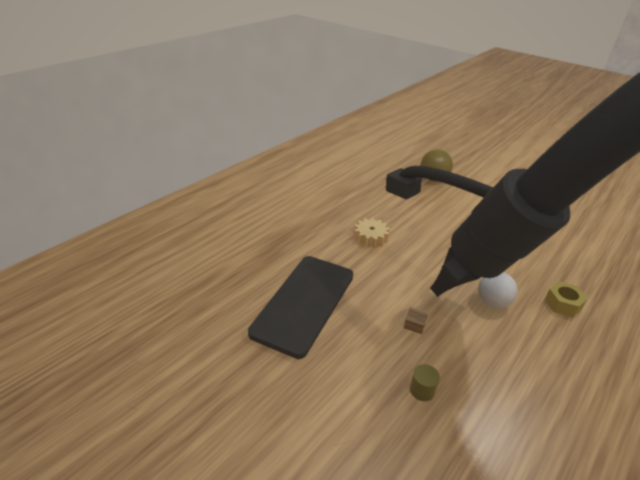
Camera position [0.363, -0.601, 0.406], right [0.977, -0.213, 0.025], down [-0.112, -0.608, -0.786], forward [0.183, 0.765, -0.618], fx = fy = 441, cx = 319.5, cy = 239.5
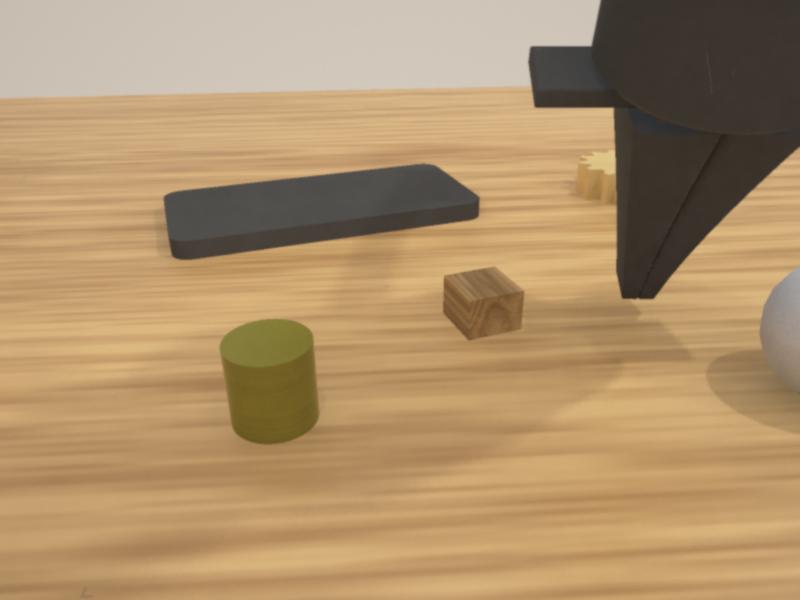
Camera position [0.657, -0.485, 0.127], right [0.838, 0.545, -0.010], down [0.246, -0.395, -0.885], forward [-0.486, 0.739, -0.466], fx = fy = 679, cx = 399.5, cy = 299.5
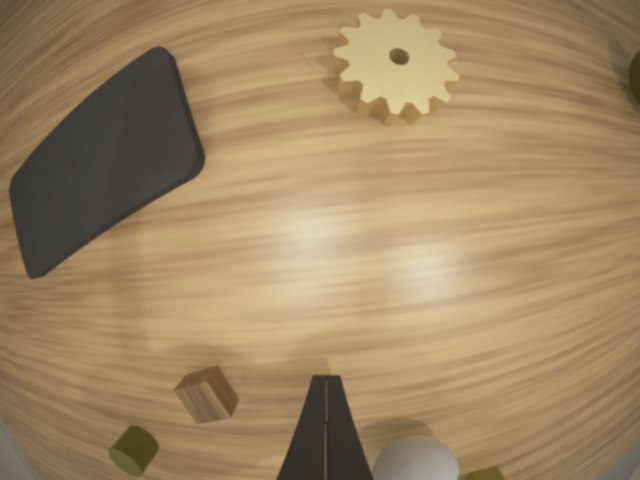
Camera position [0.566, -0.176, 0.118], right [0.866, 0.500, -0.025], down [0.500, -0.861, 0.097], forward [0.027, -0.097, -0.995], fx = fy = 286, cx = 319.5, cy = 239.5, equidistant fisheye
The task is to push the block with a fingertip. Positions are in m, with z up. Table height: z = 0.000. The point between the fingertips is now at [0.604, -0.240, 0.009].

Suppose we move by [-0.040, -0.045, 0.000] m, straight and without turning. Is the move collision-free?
No

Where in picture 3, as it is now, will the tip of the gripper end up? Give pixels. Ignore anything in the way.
[212, 404]

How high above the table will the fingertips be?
0.009 m
